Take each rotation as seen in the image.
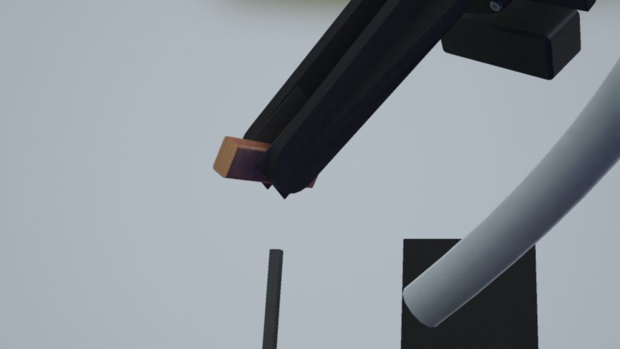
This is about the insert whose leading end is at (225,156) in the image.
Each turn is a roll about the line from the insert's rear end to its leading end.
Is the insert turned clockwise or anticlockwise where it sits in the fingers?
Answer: clockwise
